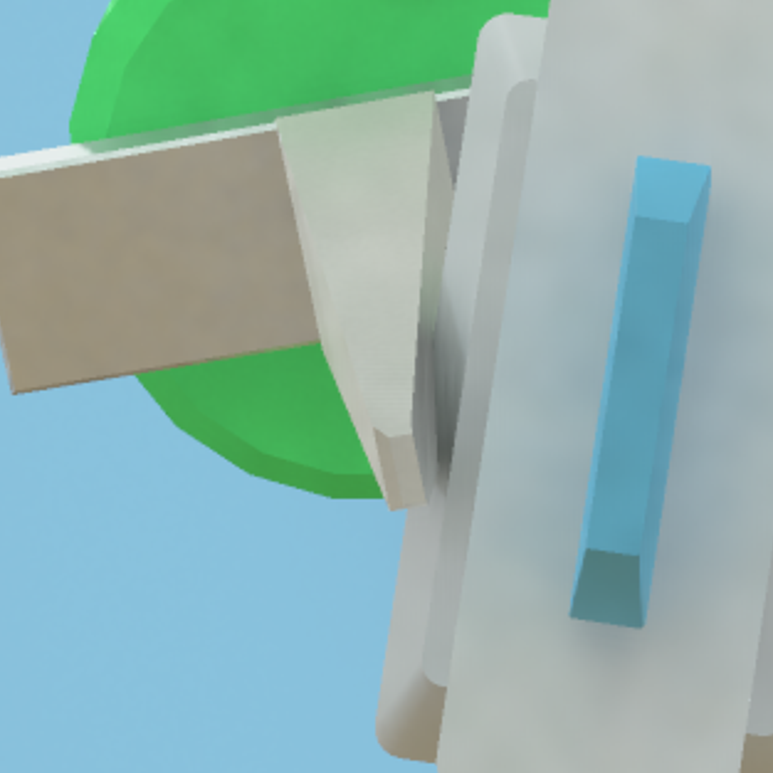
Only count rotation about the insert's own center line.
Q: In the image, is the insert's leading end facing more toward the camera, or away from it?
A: toward
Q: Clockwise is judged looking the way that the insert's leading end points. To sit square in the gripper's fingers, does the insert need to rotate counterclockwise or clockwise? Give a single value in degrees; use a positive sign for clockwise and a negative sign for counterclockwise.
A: 18
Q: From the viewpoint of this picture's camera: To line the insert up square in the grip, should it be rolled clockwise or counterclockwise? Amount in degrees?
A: counterclockwise, 18 degrees
